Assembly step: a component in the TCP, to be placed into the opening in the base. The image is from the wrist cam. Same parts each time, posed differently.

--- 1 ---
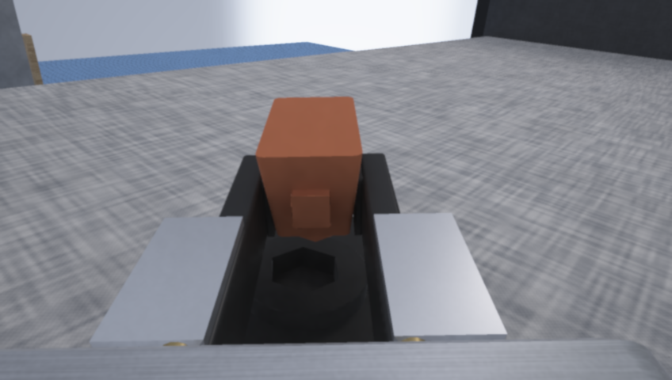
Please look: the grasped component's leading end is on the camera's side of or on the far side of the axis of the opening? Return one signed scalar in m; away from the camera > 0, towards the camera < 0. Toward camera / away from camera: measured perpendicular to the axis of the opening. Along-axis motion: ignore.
-0.0003

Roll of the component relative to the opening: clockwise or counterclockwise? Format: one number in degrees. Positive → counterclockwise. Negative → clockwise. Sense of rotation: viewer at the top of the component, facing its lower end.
-5

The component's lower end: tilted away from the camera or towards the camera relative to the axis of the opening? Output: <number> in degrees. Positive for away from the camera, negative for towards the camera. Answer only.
3

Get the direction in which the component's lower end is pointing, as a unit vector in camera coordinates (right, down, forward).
[0.01, 0.87, 0.50]

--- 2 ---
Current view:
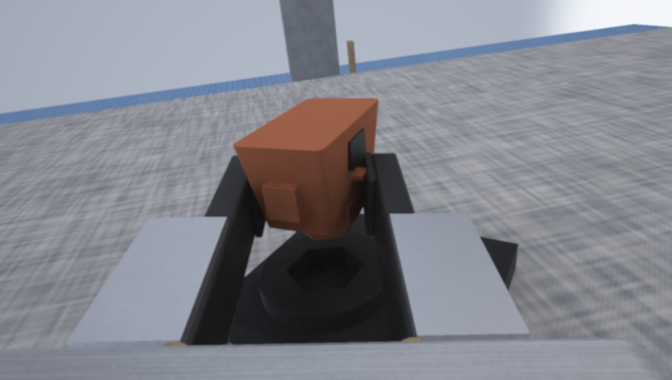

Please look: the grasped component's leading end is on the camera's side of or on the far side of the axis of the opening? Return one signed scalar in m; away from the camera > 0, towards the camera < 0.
0.0033

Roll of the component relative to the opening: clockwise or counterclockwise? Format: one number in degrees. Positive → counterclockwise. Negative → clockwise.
8

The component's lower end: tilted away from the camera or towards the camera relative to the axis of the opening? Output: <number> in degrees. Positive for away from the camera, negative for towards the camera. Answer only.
0

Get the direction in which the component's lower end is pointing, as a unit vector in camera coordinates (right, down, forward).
[0.10, 0.89, 0.44]

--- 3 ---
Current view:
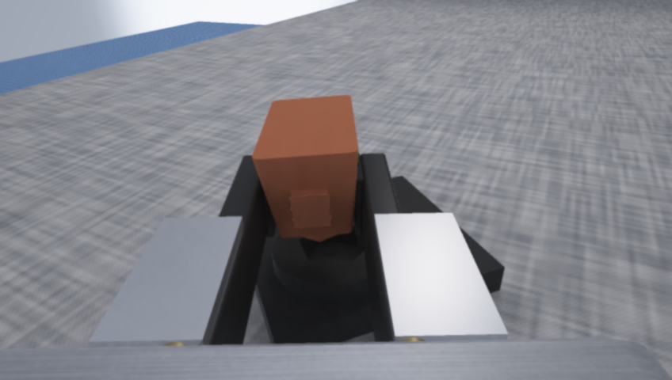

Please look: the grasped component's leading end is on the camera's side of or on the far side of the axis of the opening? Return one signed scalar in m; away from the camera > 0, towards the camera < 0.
-0.0073

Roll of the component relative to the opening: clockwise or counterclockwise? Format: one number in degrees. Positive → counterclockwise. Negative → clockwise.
-20

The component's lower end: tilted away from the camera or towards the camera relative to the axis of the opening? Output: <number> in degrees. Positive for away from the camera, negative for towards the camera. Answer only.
0

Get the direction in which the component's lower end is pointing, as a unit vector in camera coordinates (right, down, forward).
[0.07, 0.87, 0.49]

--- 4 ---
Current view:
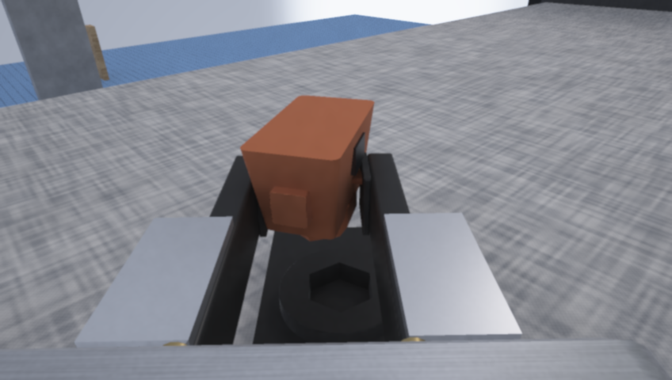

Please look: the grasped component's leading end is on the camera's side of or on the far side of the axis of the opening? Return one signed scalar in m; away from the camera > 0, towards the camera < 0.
-0.0018

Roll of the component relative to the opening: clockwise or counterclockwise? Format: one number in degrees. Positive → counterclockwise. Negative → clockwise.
-16

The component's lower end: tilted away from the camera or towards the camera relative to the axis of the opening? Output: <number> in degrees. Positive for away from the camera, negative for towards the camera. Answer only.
0

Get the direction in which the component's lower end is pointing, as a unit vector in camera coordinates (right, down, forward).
[0.01, 0.87, 0.50]

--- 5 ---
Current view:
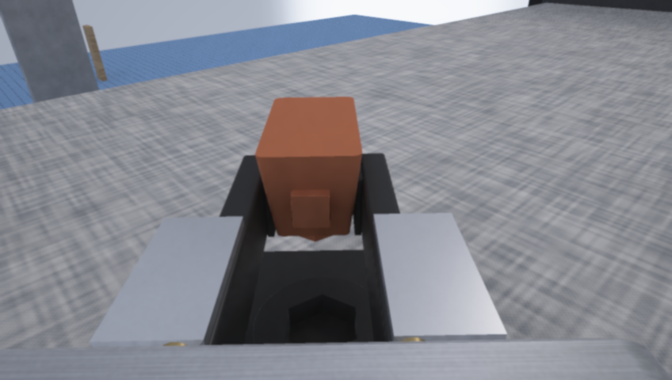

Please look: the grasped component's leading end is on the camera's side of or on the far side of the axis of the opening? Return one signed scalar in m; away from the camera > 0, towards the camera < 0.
0.0173

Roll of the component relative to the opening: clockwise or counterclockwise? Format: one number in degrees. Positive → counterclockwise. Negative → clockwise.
0

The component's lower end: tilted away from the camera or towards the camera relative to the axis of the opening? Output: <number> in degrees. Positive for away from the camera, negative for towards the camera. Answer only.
0

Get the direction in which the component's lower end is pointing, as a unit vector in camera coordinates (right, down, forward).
[0.01, 0.87, 0.50]

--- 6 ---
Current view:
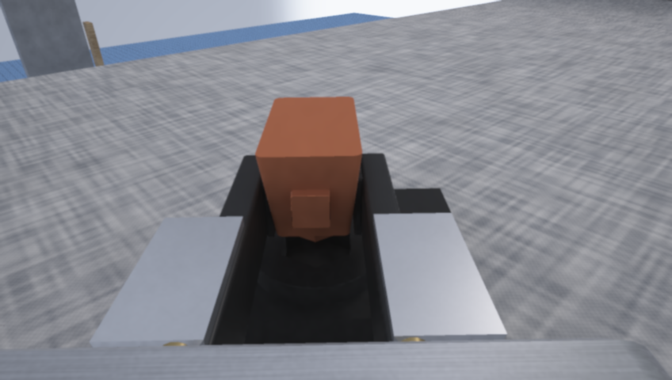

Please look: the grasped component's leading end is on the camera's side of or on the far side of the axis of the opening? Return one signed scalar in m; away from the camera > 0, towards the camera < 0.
0.0000

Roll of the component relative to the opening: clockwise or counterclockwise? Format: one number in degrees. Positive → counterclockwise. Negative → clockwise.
0

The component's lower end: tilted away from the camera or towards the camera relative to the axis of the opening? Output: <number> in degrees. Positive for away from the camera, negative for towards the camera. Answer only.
0

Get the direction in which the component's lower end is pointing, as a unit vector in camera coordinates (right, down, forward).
[0.01, 0.87, 0.50]
